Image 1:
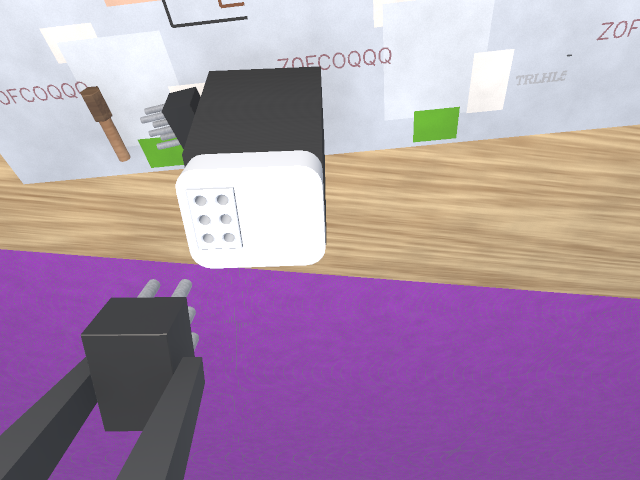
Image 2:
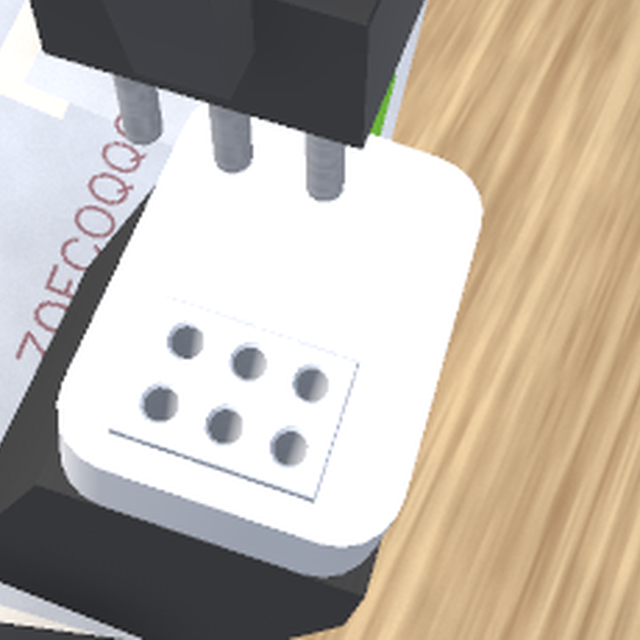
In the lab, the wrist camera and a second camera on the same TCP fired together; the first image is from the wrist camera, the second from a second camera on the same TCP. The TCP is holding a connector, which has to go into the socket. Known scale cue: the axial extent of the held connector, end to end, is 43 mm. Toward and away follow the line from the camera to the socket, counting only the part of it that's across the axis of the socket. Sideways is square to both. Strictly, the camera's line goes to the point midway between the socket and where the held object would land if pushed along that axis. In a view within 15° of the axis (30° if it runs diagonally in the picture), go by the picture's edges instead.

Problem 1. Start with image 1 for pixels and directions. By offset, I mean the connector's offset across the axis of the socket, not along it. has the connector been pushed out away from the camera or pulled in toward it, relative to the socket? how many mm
pulled in toward the camera, 7.7 mm
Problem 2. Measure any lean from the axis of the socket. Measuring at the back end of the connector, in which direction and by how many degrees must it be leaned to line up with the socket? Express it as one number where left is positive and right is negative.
-3°
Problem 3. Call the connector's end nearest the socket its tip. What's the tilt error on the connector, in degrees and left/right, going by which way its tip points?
3° right
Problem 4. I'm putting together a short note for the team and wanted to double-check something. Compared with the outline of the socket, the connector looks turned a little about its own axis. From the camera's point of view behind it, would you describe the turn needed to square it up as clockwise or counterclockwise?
Counterclockwise
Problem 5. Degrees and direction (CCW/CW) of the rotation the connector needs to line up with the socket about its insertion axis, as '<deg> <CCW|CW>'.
2 CCW
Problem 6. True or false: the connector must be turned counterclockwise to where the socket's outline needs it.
True
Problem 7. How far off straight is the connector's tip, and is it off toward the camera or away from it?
8°, away from the camera
